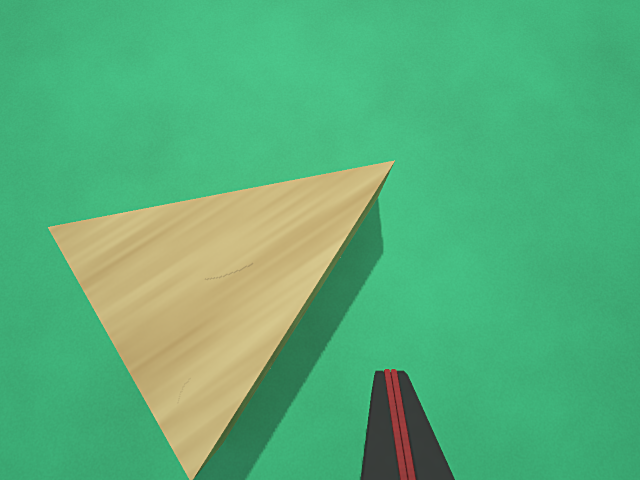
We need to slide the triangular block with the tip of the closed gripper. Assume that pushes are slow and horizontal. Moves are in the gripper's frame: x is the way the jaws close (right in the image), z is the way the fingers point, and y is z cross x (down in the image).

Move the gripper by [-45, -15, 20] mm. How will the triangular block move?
It slides along with almost no turn.

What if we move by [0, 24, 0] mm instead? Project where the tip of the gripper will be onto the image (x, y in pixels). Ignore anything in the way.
[379, 419]

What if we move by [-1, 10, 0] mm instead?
[382, 395]

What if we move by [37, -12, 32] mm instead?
[493, 266]
